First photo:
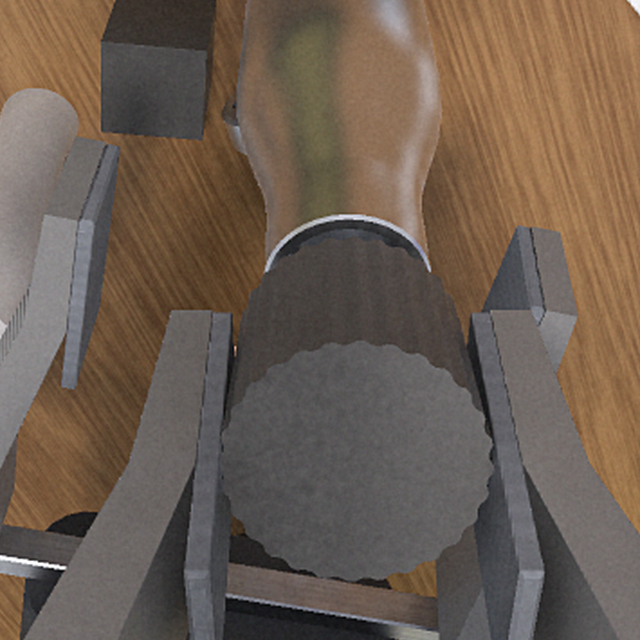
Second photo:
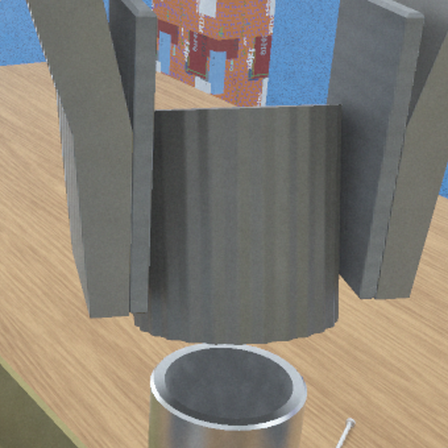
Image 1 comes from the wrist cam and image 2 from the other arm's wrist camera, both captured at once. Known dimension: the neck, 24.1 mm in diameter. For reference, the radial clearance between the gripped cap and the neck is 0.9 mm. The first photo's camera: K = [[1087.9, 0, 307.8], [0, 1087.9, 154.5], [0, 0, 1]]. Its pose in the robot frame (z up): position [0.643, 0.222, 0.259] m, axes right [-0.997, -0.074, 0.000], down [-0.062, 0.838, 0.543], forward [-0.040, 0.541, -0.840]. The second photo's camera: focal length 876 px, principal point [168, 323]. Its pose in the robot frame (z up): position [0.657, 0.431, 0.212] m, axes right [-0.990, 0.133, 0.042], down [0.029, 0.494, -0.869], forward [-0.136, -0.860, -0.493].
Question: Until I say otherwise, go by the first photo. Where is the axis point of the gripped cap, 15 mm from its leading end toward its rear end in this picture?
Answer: [352, 396]
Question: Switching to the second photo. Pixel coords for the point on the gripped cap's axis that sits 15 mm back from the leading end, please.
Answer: [233, 215]
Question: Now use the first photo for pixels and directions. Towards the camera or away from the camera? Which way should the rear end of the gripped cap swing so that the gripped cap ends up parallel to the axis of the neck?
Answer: Away
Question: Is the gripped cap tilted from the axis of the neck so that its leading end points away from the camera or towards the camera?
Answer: Away
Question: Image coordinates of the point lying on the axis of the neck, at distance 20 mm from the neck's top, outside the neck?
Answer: [352, 385]
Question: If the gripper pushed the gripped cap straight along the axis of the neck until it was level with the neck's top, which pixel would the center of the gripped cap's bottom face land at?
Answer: [347, 286]
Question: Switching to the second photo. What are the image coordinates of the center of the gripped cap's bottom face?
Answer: [235, 317]
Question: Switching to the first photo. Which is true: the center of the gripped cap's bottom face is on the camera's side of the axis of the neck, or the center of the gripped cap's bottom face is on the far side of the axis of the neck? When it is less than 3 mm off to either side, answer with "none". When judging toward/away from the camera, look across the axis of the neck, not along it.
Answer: none
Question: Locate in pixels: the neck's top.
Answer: [347, 284]
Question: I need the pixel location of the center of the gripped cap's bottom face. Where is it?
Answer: [349, 340]
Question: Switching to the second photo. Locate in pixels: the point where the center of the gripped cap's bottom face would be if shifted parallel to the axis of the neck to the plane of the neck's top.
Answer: [229, 382]
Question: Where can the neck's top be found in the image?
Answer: [228, 380]
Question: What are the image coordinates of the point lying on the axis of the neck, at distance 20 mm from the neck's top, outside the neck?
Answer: [239, 263]
